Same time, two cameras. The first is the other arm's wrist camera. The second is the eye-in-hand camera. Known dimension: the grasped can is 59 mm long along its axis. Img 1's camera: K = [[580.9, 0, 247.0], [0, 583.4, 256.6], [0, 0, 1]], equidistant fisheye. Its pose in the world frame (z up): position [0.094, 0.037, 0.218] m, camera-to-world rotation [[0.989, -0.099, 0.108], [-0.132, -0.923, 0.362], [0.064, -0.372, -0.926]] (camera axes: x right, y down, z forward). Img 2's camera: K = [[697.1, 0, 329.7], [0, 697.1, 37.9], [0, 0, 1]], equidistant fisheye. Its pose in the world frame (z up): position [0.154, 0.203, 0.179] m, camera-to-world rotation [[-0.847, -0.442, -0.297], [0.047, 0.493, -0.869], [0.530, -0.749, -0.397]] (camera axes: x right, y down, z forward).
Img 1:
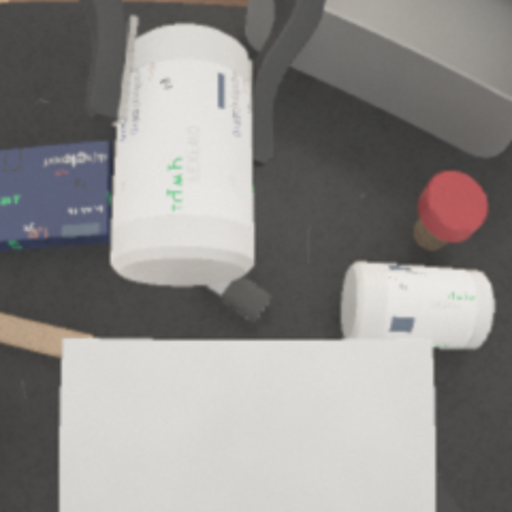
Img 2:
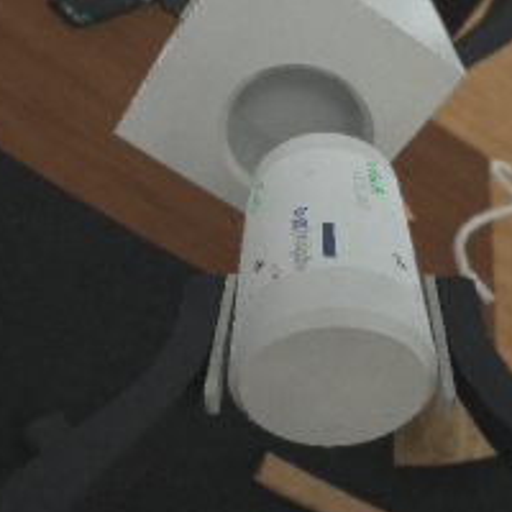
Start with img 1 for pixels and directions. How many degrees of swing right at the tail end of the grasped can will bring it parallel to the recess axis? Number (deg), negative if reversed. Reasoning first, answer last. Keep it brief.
Leading end at x=182, y=273
50 mm back along its center line: x=185, y=86
If it were straight, that would be at x=189, y=87
The difference has a component of 4.8 px left
At about 3.79 px/mm, that's 4.8 / 3.79 = 1.3 mm
Its tail end leans asin(1.3 / 50) = 1° that way, so its leading end points right
So: 1
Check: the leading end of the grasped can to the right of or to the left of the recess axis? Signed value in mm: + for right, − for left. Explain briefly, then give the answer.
Leading end at x=182, y=273, recess at x=216, y=359
Gap along the axis ≈ 20.1 mm
Pushed straight in, it lands at x=180, y=359
Its miss has a component of 35.4 px left
Scale that way ≈ 4.38 px/mm
Offset = 35.4 / 4.38 = 8.1 mm
So: -8.1
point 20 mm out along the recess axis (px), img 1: x=217, y=274
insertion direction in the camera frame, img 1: [0.00, 0.97, -0.26]
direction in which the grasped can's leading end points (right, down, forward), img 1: [0.02, 0.97, -0.24]
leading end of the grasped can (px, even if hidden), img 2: x=323, y=193
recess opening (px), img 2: x=295, y=137
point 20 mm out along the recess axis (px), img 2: x=292, y=178
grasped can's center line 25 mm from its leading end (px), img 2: x=327, y=261
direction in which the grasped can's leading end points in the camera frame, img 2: [-0.04, -0.34, 0.94]
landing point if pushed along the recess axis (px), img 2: x=323, y=151
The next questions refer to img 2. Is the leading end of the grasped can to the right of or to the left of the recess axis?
right
